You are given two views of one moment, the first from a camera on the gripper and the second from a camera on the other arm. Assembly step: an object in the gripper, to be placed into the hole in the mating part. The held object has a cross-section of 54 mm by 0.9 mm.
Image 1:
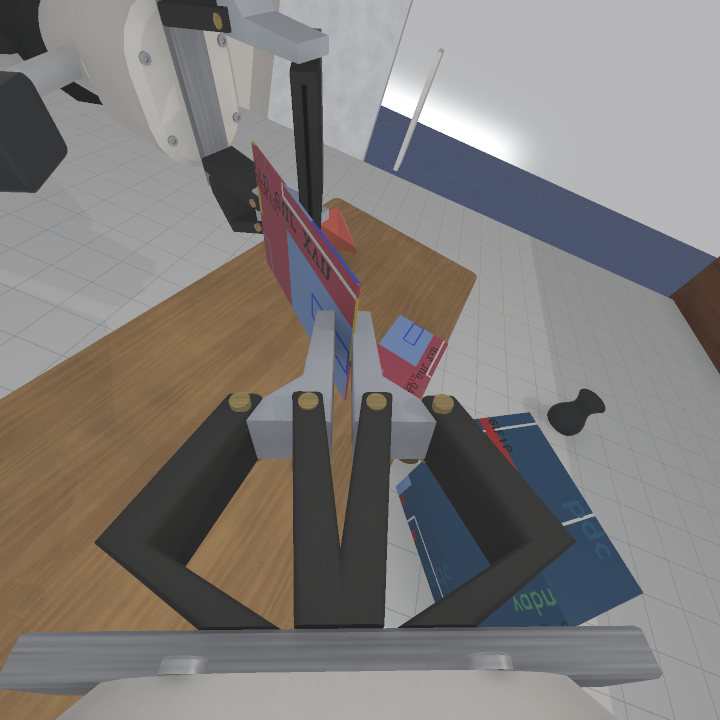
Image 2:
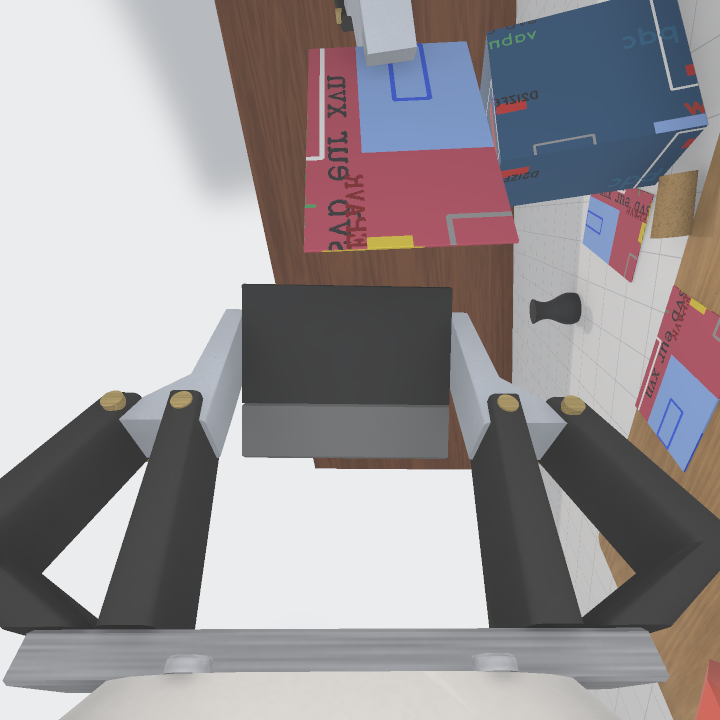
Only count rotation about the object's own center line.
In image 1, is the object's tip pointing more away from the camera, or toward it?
away
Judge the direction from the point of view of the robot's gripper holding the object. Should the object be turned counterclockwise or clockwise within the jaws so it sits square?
counterclockwise
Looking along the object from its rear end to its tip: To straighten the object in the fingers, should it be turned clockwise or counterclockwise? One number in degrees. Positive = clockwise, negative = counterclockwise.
-3
